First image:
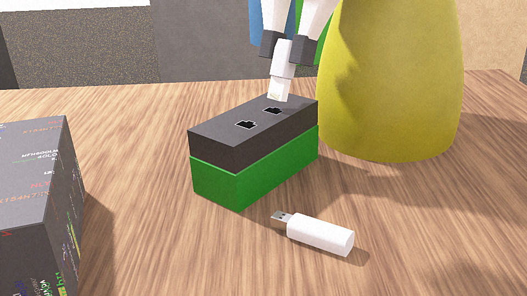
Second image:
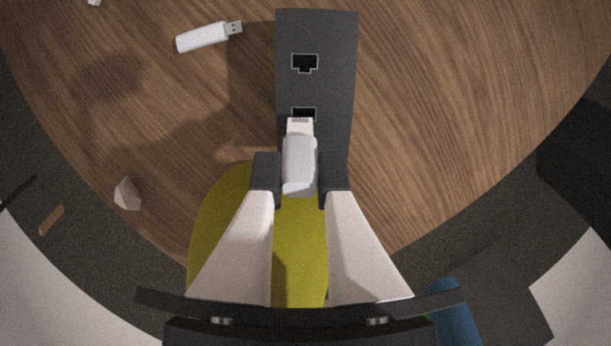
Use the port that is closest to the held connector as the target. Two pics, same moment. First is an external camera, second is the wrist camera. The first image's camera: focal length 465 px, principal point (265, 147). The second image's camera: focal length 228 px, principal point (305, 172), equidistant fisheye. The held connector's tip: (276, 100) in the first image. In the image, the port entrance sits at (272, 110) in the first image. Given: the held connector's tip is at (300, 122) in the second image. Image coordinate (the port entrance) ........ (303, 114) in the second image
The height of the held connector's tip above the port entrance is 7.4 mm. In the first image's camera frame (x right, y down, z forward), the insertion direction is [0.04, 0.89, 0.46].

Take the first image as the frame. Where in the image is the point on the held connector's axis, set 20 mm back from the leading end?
(282, 69)
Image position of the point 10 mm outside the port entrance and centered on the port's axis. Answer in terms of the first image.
(272, 96)
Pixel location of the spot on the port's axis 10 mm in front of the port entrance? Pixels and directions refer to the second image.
(303, 119)
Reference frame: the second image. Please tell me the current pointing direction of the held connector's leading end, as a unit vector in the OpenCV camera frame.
[-0.01, -0.79, 0.62]
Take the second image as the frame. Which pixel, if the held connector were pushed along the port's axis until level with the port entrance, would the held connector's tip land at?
(300, 118)
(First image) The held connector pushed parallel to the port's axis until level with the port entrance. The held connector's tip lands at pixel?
(277, 110)
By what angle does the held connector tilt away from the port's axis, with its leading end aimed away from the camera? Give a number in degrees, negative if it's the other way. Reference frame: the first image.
-17.1
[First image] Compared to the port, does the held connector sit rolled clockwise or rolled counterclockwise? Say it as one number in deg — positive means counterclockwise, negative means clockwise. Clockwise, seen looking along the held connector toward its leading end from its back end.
0.0
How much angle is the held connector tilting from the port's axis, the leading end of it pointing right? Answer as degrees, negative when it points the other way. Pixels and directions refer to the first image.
-12.9
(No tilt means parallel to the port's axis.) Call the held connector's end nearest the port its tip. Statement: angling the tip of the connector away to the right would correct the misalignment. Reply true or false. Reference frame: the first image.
true
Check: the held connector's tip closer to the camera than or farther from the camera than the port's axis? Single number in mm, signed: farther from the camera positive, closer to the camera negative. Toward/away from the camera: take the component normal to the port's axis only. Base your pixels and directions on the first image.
+1
